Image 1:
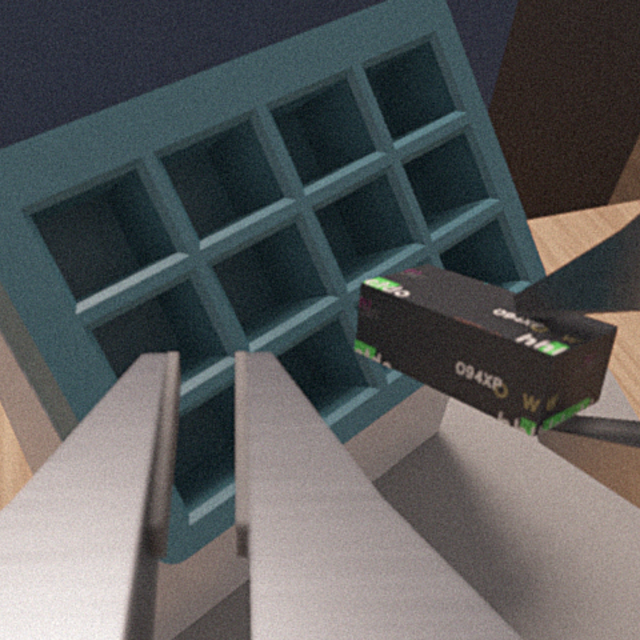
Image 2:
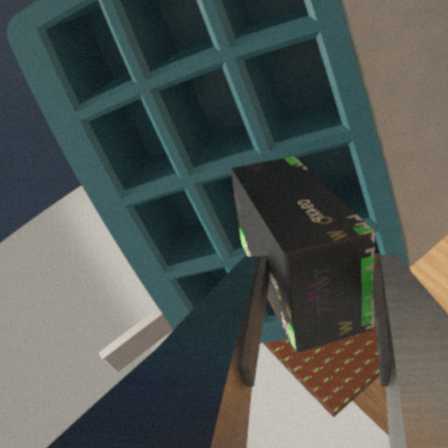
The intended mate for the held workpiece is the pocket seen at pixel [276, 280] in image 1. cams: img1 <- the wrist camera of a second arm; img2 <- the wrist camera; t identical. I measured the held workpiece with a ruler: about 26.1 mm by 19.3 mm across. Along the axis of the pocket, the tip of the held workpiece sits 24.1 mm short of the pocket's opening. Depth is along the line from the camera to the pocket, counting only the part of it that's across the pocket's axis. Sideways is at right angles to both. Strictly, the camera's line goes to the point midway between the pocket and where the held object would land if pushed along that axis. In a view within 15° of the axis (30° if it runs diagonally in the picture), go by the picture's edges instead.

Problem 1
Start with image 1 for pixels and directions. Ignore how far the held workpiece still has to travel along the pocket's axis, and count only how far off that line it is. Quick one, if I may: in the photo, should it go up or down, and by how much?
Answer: Up, 12 mm

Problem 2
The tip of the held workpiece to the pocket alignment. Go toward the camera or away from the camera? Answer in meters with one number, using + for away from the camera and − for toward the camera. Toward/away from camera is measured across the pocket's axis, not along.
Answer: -0.020

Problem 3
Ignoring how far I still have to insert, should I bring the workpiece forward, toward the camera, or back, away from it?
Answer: I should bring it forward.

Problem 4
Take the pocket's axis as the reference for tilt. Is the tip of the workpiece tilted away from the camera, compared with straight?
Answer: No

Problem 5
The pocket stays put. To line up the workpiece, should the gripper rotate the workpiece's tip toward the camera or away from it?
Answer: Rotate the tip 7.9° away from the camera.

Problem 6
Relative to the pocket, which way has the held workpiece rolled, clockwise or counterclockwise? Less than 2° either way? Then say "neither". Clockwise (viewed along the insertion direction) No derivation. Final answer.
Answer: Clockwise

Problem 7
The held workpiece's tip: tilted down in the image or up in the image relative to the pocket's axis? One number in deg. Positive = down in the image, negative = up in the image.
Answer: -23.1

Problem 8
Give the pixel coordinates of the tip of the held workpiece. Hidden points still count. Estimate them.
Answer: [390, 306]

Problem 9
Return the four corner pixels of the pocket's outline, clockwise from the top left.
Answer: [214, 265], [299, 220], [332, 295], [252, 343]

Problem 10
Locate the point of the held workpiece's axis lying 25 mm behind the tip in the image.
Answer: [466, 336]

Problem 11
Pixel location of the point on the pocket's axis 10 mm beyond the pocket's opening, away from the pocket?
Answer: [294, 276]

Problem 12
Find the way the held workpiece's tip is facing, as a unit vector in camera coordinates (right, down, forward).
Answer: [-0.60, -0.36, 0.72]

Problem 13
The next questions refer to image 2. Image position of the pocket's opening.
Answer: [245, 213]

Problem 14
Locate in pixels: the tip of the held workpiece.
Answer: [266, 201]

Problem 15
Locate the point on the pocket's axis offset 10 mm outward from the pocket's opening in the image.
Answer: [240, 228]

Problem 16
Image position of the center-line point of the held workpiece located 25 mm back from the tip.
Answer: [291, 236]

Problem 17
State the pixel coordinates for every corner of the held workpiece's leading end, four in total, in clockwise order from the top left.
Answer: [232, 168], [292, 157], [298, 230], [243, 243]

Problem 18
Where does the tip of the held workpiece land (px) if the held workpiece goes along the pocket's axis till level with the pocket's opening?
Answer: [276, 166]

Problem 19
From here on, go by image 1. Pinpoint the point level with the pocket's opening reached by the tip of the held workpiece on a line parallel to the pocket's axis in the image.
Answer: [339, 312]

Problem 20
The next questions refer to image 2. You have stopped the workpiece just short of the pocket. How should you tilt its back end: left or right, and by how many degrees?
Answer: Left, 19.7°
